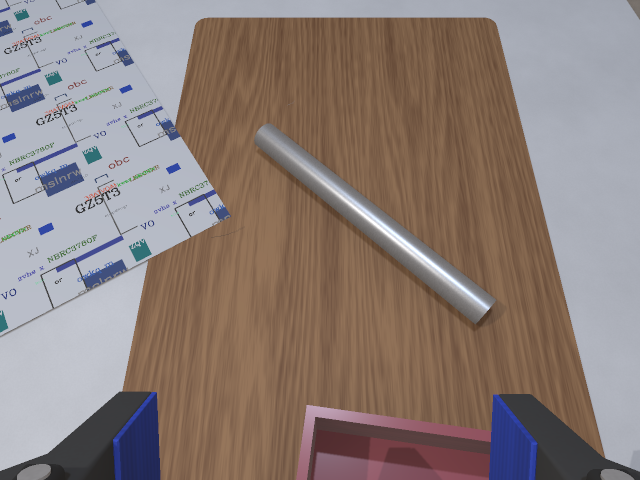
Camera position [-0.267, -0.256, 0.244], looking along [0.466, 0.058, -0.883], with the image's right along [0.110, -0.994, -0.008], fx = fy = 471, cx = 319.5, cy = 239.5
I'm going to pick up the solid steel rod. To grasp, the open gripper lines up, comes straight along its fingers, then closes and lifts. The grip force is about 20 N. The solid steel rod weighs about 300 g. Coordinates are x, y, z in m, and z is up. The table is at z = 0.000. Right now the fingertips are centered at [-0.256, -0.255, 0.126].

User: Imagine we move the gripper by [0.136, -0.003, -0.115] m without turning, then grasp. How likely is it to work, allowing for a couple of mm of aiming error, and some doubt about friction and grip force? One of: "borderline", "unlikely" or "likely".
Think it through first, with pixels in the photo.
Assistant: Open fingertips: [288, 208] and [420, 208]
Their height above the table: 0.011 m
Way in: clear.
The fingers overlap it by 0.015 m from their tips.
They meet a corner or a slope.
That's too steep for friction to hold.
Answer: unlikely
